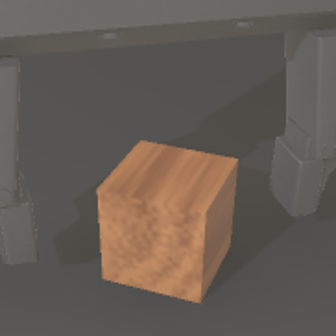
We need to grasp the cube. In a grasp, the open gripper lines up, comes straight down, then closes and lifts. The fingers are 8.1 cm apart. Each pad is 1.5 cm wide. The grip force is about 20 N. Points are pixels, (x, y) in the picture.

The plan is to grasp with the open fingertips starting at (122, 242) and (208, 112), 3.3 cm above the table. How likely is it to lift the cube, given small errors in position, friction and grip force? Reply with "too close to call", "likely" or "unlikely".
too close to call
